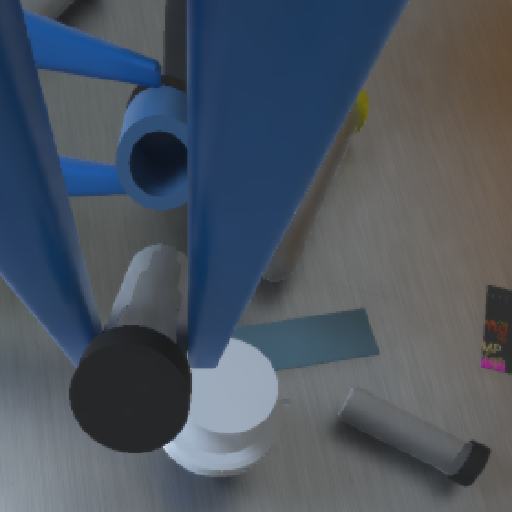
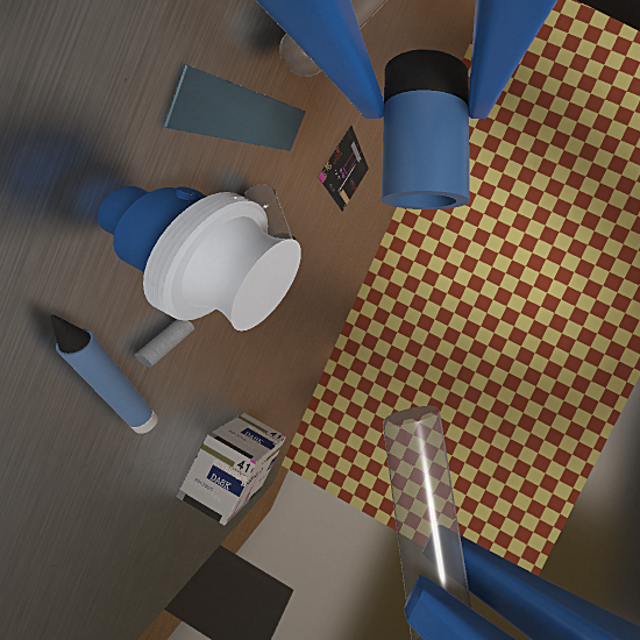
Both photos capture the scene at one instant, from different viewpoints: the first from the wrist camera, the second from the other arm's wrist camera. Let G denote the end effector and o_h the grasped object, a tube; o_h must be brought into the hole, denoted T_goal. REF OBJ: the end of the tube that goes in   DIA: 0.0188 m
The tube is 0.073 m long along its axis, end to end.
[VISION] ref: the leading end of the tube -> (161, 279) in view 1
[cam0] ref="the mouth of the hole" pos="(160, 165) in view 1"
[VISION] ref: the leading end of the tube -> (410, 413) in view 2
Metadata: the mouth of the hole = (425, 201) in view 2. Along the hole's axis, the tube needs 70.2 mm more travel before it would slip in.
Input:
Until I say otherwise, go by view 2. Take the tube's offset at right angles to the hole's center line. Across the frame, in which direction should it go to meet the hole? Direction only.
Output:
right

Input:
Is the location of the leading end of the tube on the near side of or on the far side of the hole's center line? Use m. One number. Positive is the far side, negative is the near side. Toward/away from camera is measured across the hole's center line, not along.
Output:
0.004

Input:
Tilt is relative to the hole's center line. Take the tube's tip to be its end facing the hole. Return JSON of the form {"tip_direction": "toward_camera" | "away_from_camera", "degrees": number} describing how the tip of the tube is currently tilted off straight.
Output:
{"tip_direction": "away_from_camera", "degrees": 4.8}

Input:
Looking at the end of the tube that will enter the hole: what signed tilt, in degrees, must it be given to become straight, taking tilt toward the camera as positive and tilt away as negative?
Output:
4.8°
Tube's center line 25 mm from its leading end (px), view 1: (153, 310)
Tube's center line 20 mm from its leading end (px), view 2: (420, 480)
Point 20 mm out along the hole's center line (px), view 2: (425, 258)
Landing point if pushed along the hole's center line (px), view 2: (413, 203)
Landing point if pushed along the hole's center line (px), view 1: (167, 180)

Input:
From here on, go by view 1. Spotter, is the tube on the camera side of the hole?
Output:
No
